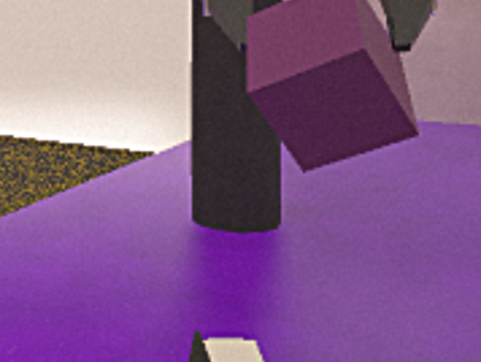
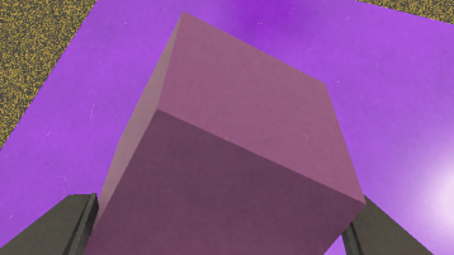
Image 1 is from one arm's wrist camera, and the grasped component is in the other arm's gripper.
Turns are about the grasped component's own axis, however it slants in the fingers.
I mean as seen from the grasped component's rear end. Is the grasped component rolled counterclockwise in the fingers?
No
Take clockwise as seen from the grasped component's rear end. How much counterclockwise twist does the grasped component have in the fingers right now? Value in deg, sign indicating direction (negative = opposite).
-28
